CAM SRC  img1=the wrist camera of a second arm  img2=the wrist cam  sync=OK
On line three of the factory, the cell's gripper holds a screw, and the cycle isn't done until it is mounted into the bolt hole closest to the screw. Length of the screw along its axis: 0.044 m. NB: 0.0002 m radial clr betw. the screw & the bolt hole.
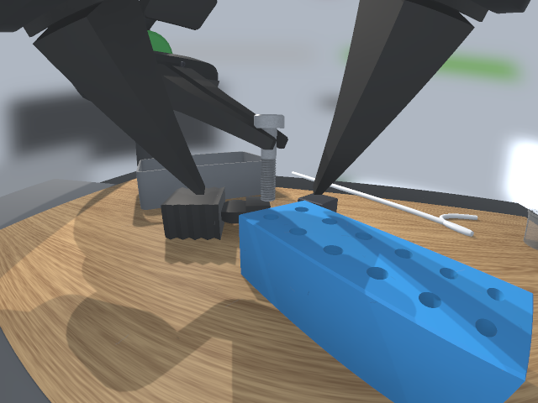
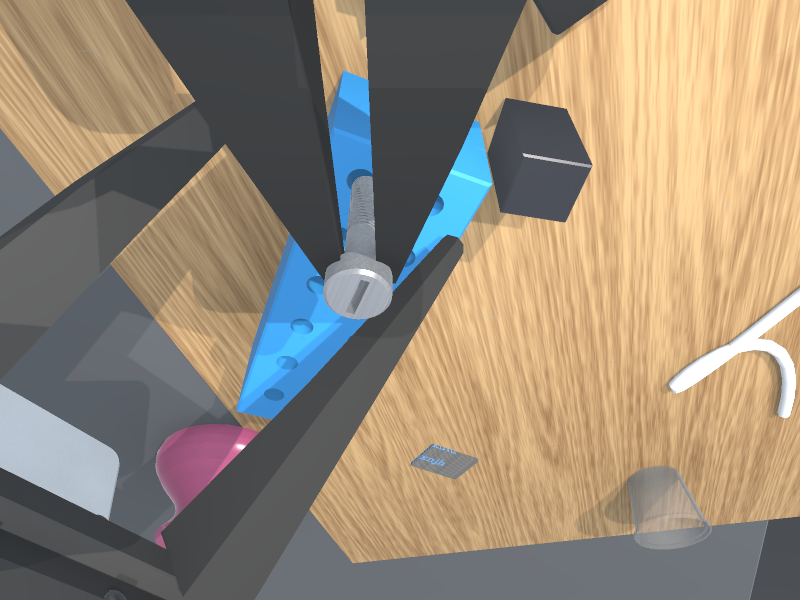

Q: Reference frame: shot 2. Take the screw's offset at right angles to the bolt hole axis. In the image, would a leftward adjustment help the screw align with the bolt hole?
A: Yes

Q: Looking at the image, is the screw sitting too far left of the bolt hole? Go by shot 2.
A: No

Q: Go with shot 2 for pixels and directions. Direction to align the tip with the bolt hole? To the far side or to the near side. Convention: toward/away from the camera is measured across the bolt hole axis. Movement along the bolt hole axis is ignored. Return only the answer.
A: Far side

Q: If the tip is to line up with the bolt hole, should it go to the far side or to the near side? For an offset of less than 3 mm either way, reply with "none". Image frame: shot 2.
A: Far side

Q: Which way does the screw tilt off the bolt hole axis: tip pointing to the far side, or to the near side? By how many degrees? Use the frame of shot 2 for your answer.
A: 0°

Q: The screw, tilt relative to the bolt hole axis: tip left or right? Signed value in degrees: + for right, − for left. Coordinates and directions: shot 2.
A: 0

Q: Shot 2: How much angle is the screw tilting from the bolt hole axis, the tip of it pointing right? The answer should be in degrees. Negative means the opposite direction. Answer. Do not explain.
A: 0
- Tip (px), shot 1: [267, 199]
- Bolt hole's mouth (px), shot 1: [271, 216]
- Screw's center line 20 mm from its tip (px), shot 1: [268, 161]
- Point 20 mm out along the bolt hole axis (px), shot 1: [271, 179]
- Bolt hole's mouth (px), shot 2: [361, 181]
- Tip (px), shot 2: [366, 187]
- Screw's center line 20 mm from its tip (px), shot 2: [362, 231]
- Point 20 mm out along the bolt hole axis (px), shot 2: [357, 222]
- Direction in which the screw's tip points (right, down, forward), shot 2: [0.02, -0.69, 0.72]
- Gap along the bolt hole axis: 0.9 cm
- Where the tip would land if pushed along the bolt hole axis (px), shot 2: [367, 171]
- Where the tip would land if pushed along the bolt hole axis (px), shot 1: [267, 214]
